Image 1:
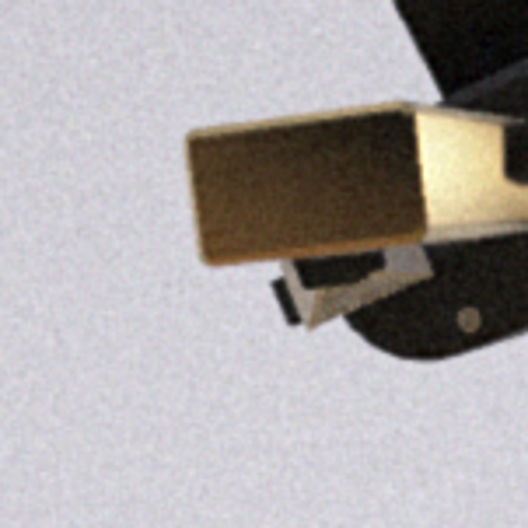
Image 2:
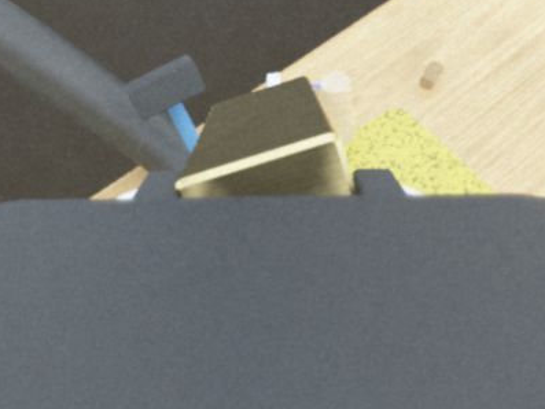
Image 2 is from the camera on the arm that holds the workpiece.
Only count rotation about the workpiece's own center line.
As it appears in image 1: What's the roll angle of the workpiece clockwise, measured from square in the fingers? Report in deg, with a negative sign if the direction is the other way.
16.9

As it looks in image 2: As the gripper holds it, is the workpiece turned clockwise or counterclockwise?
counterclockwise

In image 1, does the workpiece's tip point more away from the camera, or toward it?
toward

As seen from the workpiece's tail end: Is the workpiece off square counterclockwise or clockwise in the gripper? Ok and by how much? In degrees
16.9° counterclockwise

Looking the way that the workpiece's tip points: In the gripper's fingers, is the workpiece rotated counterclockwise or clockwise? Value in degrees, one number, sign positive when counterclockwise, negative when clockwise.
16.9
